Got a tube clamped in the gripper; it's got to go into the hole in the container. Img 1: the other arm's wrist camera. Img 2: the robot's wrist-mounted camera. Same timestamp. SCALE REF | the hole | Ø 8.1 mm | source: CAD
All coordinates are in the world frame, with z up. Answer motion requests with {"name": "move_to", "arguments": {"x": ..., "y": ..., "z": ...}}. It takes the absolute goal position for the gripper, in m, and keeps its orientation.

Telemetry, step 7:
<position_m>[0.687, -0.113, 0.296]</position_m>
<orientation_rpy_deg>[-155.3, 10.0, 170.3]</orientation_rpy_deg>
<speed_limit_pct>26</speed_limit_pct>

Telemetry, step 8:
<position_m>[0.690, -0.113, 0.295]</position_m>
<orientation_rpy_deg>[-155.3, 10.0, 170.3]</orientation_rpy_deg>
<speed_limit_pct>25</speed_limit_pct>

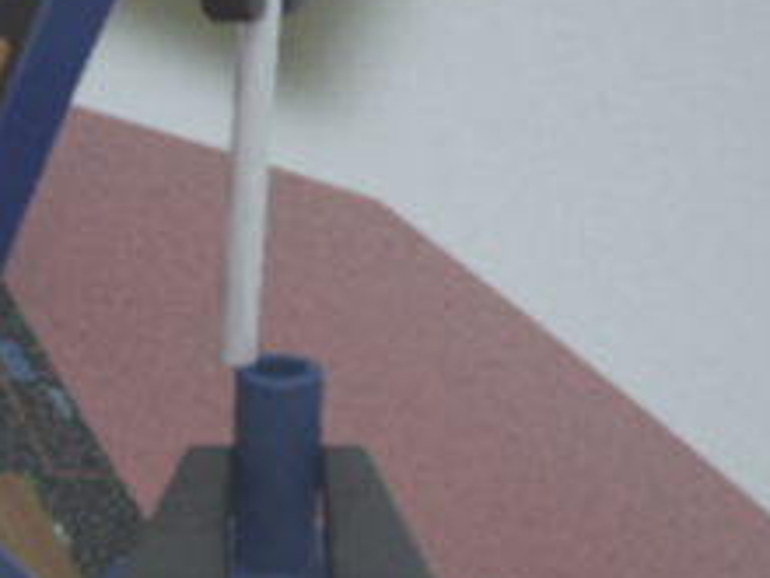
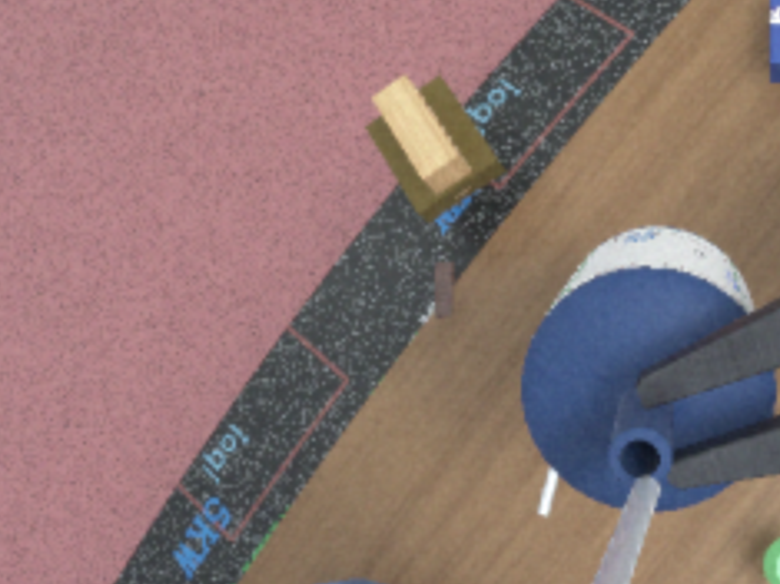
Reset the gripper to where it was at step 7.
{"name": "move_to", "arguments": {"x": 0.687, "y": -0.113, "z": 0.296}}
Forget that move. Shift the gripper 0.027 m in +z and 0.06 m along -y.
{"name": "move_to", "arguments": {"x": 0.690, "y": -0.173, "z": 0.322}}
